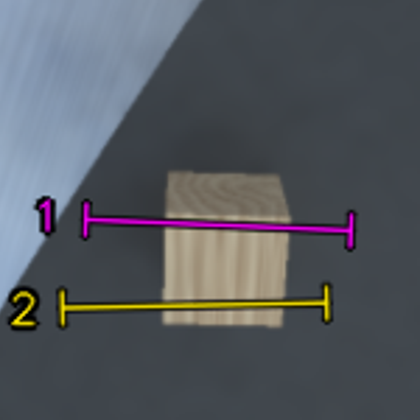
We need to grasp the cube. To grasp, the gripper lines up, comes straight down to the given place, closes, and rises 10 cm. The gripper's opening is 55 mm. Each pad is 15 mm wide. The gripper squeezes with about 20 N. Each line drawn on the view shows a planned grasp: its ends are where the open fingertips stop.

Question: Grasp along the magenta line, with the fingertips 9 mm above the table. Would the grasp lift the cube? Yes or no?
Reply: Yes
